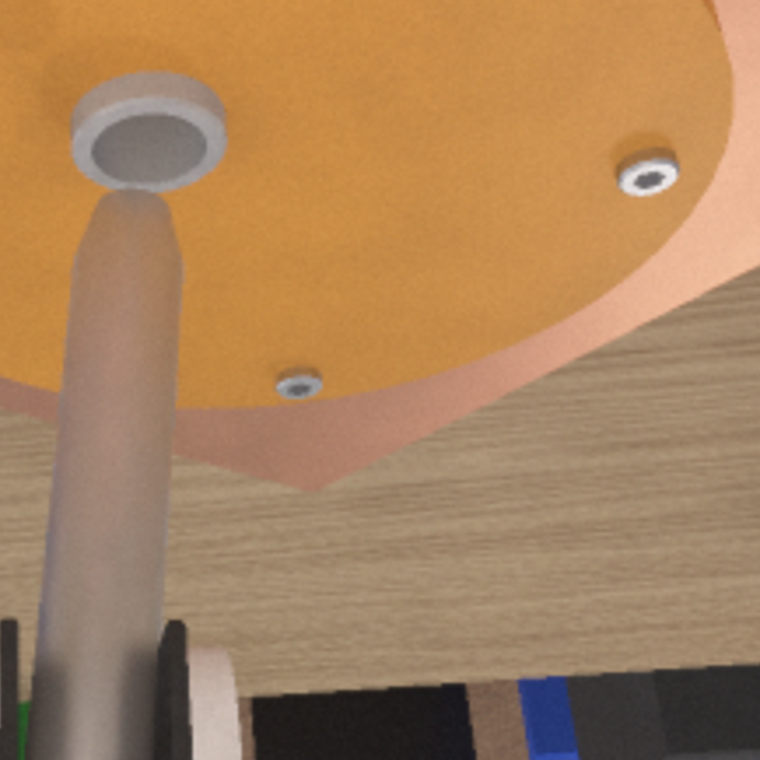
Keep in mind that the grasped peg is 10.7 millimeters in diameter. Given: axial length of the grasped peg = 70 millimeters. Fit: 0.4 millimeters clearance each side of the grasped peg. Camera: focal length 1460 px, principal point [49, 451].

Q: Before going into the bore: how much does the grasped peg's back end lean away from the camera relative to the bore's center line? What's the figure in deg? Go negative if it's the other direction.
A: -1
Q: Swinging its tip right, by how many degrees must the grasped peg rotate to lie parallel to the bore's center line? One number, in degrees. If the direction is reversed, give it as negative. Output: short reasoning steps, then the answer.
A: Tip at [132, 210]
50 mm back along its center line: [93, 706]
If it were straight, that would be at [157, 709]
The difference has a component of 63.3 px left
At about 12.0 px/mm, that's 63.3 / 12.0 = 5.3 mm
Its back end leans asin(5.3 / 50) = 6° that way, so its tip points right
Final answer: -6
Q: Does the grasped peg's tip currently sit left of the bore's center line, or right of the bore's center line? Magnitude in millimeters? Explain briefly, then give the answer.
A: Tip at [132, 210], bore at [149, 150]
Gap along the axis ≈ 6.1 mm
Pushed straight in, it lands at [130, 159]
Its miss has a component of 19.2 px left
Scale that way ≈ 10.08 px/mm
Offset = 19.2 / 10.08 = 1.9 mm
Final answer: 1.9 mm left
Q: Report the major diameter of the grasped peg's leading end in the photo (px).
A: 74
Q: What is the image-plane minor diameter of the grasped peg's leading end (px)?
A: 43
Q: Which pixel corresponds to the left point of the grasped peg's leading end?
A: [95, 209]
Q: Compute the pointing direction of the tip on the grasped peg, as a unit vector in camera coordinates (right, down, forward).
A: [0.09, -0.90, 0.43]
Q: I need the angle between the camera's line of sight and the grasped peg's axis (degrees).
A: 55
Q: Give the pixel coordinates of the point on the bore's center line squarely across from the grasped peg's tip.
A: [152, 201]
